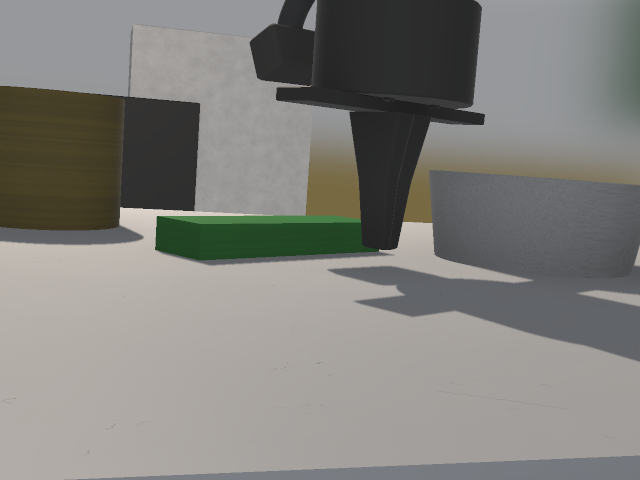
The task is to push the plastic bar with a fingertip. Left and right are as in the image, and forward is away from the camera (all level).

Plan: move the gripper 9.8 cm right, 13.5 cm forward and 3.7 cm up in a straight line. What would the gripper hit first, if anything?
The pan
